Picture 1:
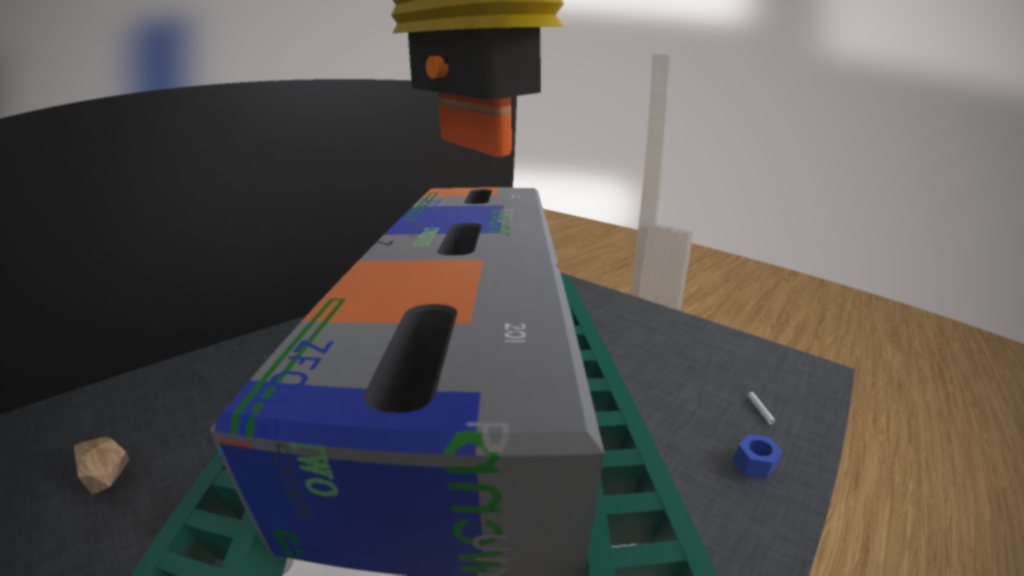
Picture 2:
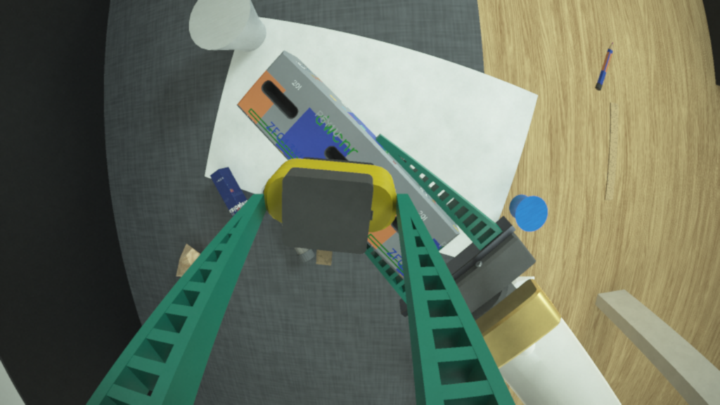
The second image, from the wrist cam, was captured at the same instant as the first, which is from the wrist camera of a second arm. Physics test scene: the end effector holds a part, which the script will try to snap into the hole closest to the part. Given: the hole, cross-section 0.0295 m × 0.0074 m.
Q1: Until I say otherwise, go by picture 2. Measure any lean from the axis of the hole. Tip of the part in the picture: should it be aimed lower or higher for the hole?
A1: lower

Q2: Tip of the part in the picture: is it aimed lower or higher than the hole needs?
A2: higher

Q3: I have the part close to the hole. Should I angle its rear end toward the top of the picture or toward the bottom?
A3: Top

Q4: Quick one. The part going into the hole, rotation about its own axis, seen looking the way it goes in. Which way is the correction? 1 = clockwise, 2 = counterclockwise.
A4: 1

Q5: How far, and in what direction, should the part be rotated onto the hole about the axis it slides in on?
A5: 40 degrees clockwise

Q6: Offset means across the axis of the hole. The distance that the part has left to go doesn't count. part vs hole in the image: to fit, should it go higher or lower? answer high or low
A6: low

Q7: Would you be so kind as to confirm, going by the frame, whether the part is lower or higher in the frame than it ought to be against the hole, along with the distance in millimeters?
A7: Higher, 3.2 mm

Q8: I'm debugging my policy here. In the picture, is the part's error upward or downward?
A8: Upward

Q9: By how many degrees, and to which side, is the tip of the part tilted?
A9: 7° to the left

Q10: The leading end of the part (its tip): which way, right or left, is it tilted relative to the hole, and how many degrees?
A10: Left, 7°

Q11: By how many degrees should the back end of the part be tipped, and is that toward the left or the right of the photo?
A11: 7°, toward the left.

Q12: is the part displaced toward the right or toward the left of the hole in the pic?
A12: toward the right

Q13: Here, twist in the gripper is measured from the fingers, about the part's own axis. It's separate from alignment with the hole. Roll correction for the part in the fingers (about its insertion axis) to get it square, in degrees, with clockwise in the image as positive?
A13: -6°
